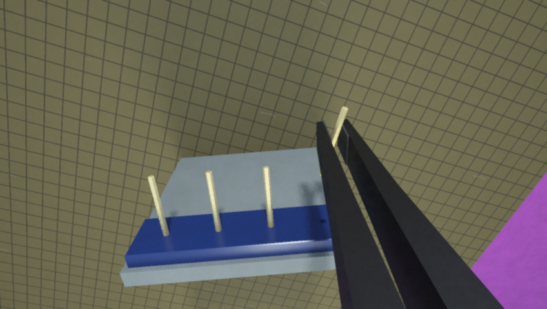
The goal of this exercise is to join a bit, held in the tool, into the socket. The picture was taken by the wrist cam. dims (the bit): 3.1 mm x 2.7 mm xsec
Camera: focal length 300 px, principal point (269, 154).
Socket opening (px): (322, 221)
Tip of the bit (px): (320, 174)
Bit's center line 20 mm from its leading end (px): (333, 141)
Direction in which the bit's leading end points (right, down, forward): [-0.19, 0.82, 0.53]
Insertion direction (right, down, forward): [0.07, 0.91, 0.42]
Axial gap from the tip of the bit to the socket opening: 23.5 mm
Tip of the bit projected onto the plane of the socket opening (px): (320, 213)

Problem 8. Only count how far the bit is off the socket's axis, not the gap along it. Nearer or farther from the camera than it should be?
farther

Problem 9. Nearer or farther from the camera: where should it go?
nearer

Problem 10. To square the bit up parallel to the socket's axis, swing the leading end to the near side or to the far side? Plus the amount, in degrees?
6 degrees to the near side

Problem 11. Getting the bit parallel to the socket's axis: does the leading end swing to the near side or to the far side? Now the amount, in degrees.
6 degrees to the near side

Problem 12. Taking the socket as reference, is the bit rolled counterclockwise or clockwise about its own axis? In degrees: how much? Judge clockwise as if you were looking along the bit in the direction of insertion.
Hard to tell from this view: somewhere between 11 degrees clockwise and 52 degrees counterclockwise. A closer look or another angle would help.

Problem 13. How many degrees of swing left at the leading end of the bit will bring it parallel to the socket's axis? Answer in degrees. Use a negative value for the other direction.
-16
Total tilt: 17 degrees
